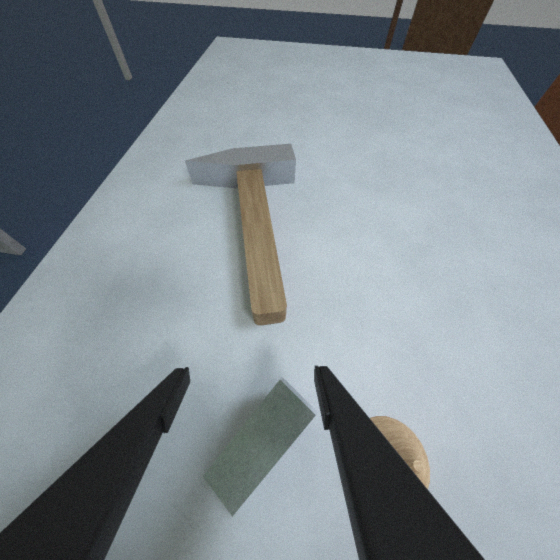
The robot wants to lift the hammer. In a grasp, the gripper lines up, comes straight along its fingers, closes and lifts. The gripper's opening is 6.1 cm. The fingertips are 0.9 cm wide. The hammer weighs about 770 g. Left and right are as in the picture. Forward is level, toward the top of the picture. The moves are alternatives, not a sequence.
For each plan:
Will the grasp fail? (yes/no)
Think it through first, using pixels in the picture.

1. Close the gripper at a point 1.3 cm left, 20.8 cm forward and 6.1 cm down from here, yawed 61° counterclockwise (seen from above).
Open fingertips: (239, 207) and (268, 174)
Their height above the table: 1.3 cm
Way in: a finger hits the hammer at (282, 161).
Answer: yes

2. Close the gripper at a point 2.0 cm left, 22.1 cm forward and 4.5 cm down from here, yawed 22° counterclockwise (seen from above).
Open fingertips: (220, 175) and (274, 162)
Their height above the table: 2.9 cm
Way in: a finger hits the hammer at (280, 161).
Answer: yes
